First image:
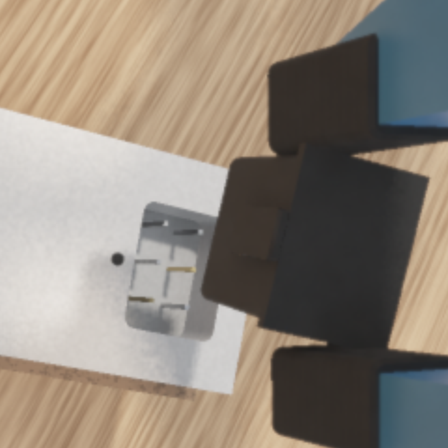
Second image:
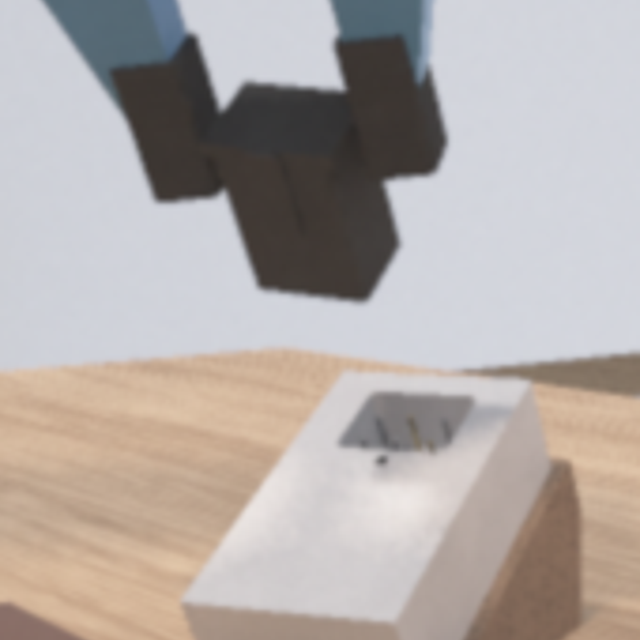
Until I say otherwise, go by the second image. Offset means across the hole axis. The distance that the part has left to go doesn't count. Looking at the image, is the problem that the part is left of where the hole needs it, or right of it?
It's left of it.
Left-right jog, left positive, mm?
-5 mm
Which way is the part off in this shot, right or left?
It's off to the left.
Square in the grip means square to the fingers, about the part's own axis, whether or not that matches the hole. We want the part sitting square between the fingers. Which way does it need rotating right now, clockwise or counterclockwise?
It needs rotating counterclockwise, by 14°.
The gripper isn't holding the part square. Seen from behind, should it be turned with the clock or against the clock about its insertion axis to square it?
It should be turned against the clock.
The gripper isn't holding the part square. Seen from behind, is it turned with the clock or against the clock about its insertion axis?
It's turned with the clock.
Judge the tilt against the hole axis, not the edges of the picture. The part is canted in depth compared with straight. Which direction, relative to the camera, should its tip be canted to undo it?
Toward the camera
